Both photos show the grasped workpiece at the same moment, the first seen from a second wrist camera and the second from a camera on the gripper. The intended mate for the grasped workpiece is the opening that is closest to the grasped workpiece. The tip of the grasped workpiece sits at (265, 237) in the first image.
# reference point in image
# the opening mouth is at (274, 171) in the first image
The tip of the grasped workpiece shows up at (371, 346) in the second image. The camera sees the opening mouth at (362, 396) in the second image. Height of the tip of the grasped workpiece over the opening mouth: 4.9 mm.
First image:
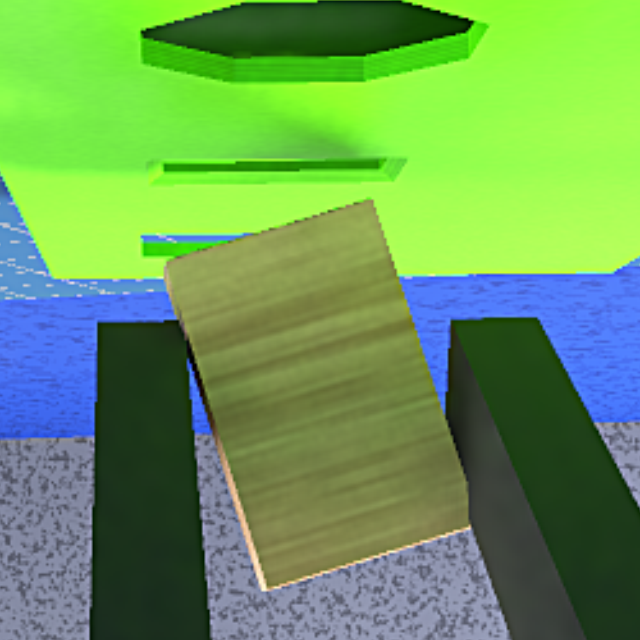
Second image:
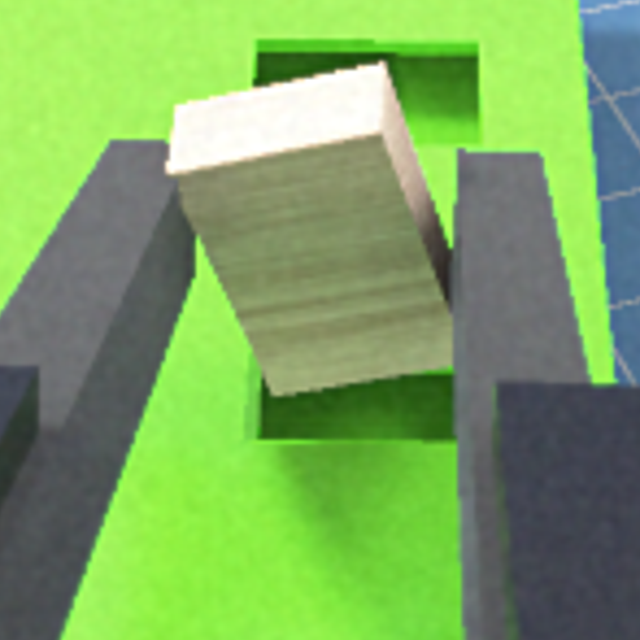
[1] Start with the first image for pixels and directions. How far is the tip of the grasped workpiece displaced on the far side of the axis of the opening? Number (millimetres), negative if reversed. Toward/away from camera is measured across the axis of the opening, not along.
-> 0.9

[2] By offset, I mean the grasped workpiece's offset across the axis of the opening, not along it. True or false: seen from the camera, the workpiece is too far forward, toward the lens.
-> False

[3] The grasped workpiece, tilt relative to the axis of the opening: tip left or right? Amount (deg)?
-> 17° left

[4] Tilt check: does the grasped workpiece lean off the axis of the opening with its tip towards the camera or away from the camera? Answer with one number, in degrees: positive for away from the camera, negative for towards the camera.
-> 1

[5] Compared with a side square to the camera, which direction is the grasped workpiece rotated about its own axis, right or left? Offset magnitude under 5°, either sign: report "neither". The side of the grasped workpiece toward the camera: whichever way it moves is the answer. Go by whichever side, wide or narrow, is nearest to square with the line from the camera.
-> right

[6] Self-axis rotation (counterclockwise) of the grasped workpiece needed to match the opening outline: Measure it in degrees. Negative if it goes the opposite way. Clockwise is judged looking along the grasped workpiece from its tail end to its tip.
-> 2
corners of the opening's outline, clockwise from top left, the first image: (162, 163), (392, 159), (380, 179), (163, 182)
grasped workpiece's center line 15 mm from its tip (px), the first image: (326, 427)
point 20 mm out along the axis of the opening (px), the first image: (278, 438)
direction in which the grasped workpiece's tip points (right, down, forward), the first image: [-0.29, -0.95, 0.13]
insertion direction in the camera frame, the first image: [-0.01, -0.99, 0.10]
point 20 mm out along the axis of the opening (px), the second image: (363, 213)
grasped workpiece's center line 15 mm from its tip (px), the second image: (316, 215)
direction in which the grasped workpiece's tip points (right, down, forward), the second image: [0.28, 0.65, 0.70]
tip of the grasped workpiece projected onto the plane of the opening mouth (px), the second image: (371, 388)
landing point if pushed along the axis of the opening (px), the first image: (264, 173)
